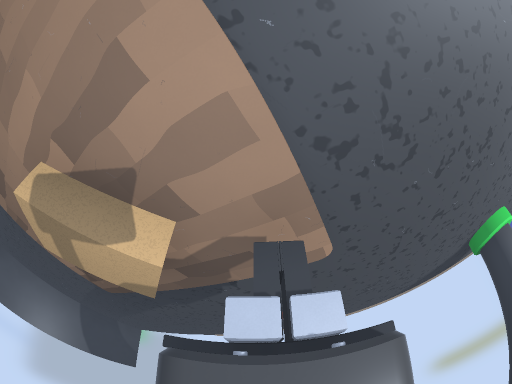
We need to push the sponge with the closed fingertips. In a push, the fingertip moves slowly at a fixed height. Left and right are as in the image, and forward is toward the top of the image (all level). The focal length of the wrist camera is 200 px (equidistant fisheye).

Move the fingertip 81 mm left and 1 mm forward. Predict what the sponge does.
It slides along with almost no turn.

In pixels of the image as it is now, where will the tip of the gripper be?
(141, 243)

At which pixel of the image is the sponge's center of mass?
(93, 238)

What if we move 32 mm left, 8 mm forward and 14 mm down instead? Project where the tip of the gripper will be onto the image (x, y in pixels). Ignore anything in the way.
(219, 221)

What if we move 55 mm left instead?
(178, 247)

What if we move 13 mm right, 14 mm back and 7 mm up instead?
(297, 271)

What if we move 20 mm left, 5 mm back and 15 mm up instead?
(239, 279)

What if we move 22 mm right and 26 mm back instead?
(307, 268)
